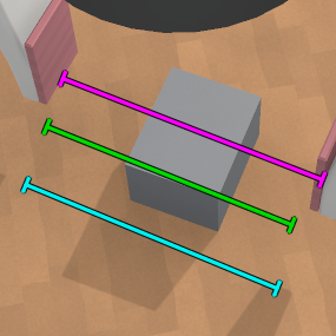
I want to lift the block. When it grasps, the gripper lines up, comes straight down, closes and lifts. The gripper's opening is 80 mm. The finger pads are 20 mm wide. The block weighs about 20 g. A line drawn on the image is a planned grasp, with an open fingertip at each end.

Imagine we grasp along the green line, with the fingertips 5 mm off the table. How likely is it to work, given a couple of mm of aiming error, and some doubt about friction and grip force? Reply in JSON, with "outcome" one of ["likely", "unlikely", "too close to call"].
{"outcome": "likely"}
